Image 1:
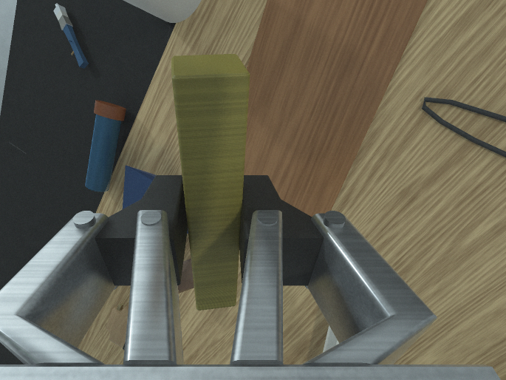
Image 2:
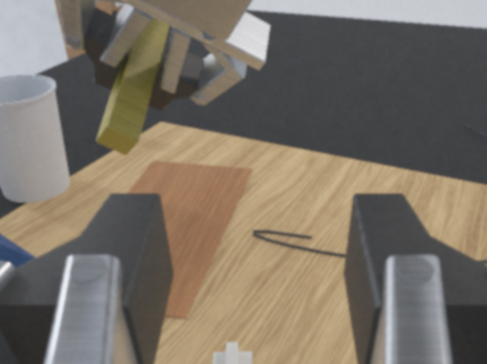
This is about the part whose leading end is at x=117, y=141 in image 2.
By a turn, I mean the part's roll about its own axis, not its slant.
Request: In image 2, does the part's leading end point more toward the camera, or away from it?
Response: toward
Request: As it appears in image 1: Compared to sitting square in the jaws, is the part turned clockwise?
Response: no
